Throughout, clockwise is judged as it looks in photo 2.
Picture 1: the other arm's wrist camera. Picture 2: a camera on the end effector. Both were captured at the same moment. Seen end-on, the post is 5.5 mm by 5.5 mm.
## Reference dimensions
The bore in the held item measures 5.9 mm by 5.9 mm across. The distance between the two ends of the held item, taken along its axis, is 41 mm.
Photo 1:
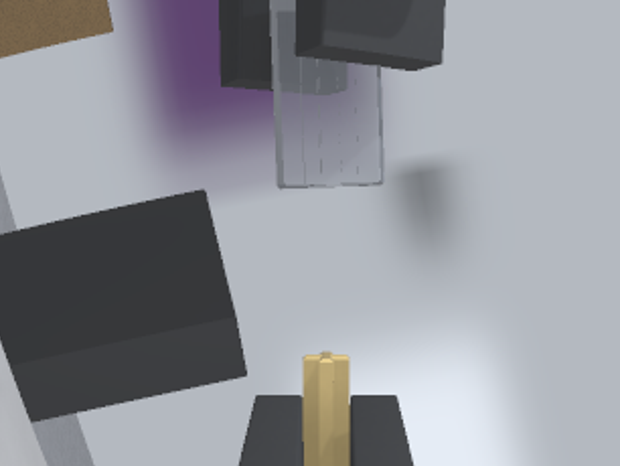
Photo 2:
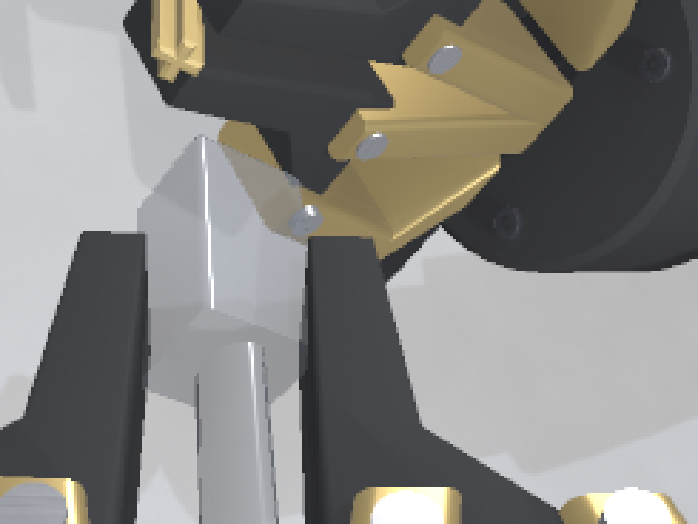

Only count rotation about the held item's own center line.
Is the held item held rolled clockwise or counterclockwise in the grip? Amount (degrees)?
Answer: clockwise, 31.5 degrees
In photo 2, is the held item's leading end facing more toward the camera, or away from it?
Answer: away
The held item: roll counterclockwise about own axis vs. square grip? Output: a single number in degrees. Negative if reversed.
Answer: -31.5
